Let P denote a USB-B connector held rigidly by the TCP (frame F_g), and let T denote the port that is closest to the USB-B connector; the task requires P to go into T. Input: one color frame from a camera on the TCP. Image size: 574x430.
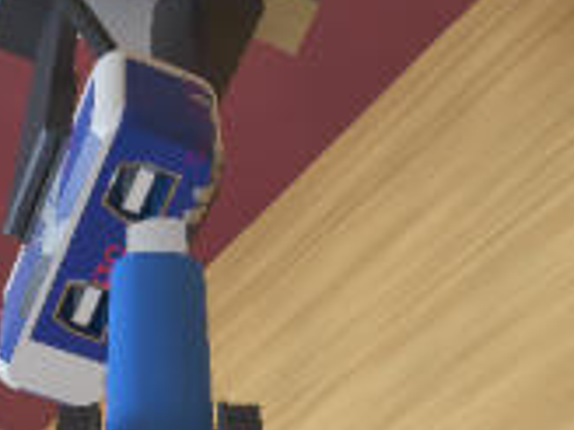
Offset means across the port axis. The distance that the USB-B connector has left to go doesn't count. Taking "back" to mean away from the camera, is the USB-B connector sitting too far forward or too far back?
too far back

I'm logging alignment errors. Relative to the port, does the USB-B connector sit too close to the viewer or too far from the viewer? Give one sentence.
It sits too far from the viewer.

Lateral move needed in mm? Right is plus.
-2.1 mm

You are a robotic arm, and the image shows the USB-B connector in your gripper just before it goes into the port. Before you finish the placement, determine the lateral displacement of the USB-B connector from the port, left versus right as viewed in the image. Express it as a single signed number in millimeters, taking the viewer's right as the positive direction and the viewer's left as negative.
+2.1 mm

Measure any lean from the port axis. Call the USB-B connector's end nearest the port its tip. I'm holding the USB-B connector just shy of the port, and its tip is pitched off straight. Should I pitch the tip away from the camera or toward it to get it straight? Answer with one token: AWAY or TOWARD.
AWAY

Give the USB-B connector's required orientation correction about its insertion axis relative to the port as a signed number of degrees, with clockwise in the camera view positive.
20°
